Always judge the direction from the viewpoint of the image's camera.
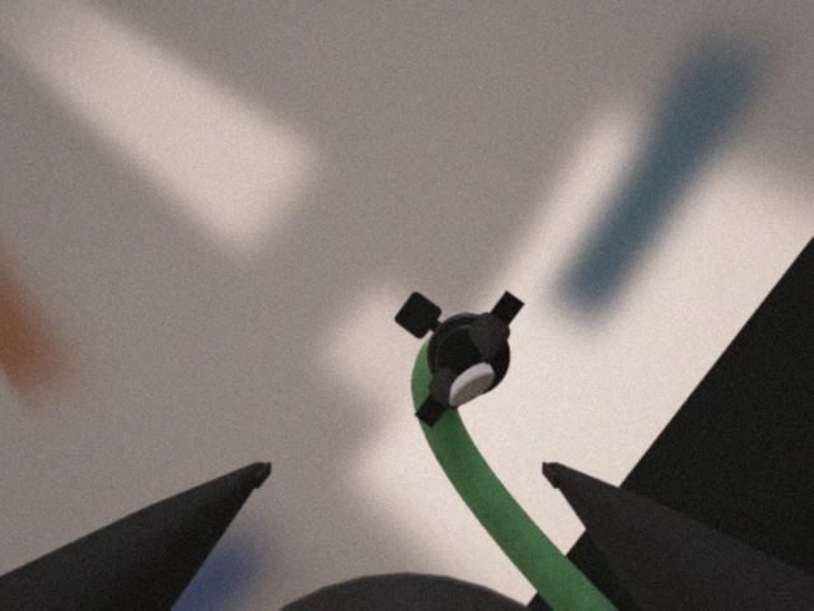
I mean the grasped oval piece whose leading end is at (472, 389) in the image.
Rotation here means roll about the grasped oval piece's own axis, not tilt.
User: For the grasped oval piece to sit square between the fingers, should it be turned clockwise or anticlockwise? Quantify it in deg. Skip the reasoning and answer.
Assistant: 17.6° anticlockwise

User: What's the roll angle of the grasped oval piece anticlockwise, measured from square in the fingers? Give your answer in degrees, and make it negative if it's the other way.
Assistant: -17.6
